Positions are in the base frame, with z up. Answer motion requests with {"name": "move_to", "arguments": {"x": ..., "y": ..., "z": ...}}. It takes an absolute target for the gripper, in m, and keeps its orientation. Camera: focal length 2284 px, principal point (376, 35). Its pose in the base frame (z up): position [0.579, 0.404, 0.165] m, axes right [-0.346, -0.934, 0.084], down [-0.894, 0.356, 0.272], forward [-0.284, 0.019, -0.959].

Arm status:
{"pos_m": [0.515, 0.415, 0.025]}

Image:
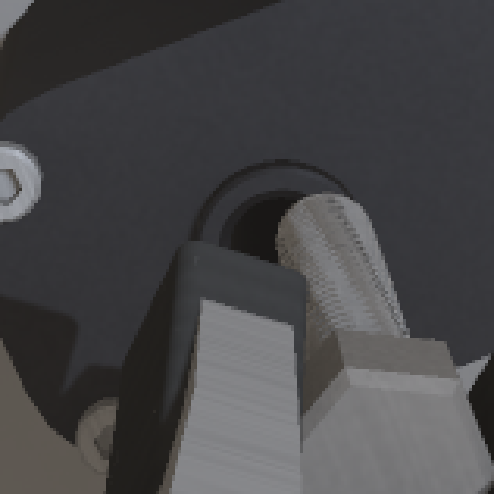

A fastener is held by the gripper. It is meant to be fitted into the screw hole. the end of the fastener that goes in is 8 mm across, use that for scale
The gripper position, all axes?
[0.515, 0.415, 0.025]
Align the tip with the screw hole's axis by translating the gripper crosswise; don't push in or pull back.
{"name": "move_to", "arguments": {"x": 0.514, "y": 0.419, "z": 0.025}}
